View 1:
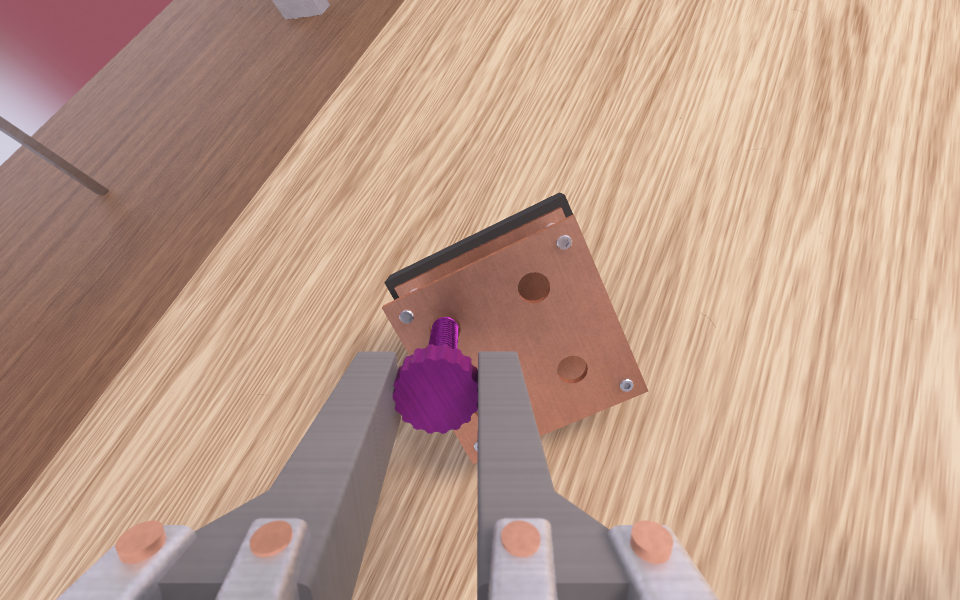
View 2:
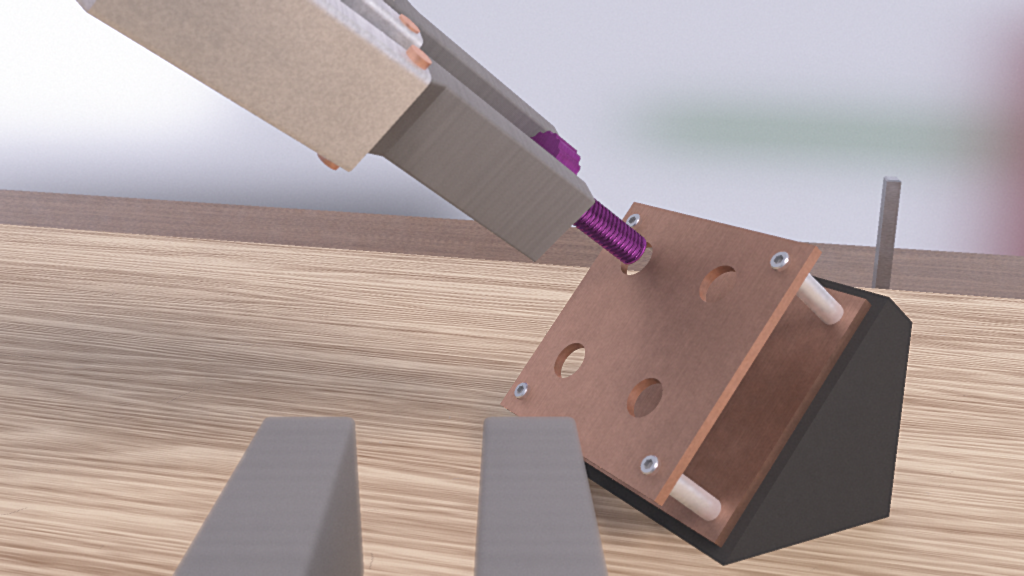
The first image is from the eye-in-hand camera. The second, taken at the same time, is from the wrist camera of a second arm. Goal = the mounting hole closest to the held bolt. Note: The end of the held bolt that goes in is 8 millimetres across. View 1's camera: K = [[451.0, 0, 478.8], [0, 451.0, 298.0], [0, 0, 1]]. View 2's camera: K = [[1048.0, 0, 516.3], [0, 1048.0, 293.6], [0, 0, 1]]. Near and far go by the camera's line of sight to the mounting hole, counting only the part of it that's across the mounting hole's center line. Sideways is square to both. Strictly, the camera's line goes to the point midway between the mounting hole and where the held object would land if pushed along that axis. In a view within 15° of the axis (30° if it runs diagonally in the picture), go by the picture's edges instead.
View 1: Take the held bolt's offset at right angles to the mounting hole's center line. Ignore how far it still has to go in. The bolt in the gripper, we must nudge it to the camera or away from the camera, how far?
Away from the camera, 1.0 mm.
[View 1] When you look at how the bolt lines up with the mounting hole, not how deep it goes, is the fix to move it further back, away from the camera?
Yes
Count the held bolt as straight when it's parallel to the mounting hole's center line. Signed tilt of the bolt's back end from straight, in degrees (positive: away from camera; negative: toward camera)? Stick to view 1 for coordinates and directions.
+2.8°
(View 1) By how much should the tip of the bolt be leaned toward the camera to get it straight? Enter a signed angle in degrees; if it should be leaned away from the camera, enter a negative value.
-2.8°
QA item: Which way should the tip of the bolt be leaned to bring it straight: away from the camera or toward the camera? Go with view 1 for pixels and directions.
The tip should be leaned 2.8° away from the camera.
